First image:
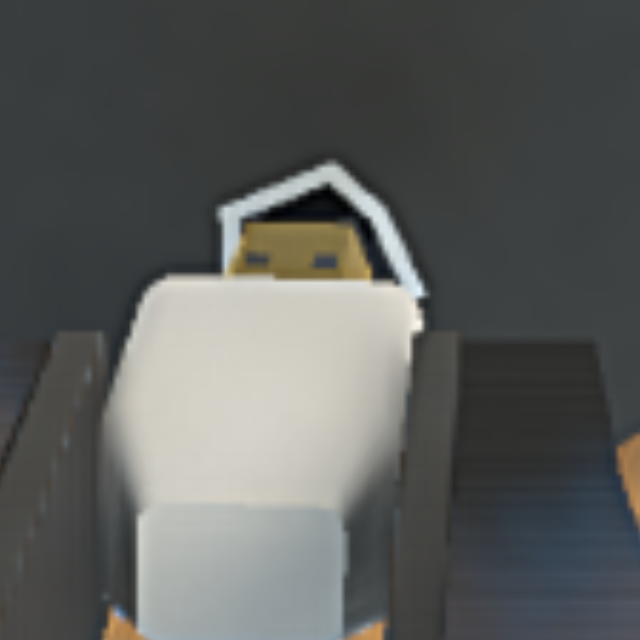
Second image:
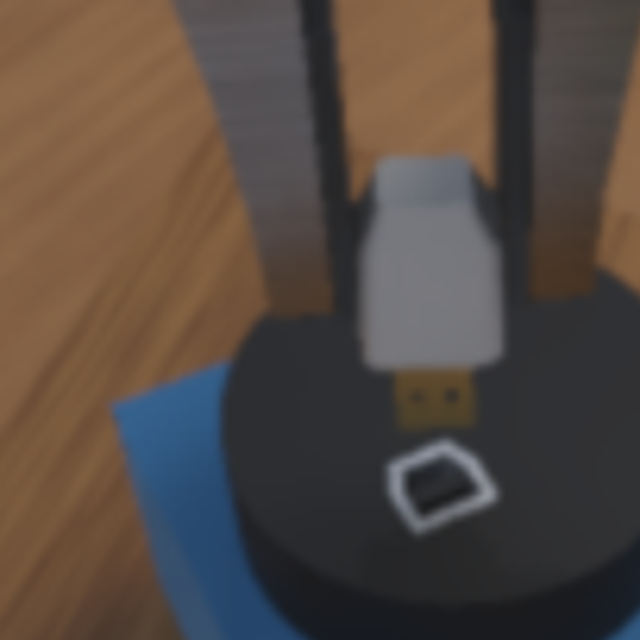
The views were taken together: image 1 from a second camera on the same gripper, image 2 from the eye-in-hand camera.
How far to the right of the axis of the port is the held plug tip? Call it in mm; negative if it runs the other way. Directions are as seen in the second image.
0.1
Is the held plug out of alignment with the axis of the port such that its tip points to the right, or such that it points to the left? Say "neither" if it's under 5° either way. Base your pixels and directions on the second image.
neither
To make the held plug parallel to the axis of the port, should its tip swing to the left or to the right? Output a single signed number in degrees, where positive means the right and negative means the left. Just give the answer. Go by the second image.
0.0
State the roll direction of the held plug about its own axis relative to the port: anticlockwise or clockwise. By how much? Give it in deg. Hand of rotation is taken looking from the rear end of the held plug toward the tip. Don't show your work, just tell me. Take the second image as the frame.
25.2° clockwise
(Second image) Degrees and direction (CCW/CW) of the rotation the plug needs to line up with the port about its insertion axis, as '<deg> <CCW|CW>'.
25.2 CCW
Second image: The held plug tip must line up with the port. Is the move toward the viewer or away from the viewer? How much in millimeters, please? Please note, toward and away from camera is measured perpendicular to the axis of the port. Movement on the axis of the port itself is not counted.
2.8 mm toward
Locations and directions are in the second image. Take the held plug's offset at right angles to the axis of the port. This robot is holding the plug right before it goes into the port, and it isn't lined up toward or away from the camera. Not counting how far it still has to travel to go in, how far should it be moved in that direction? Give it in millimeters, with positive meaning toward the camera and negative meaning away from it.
+2.8 mm
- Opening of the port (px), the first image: (311, 256)
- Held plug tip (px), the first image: (299, 284)
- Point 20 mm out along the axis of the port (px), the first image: (283, 399)
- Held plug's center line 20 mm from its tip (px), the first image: (267, 443)
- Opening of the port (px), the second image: (437, 484)
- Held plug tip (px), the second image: (435, 403)
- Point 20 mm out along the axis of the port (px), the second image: (432, 370)
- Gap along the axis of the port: 11.1 mm
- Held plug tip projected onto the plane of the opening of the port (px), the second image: (437, 464)
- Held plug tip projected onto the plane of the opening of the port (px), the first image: (313, 211)
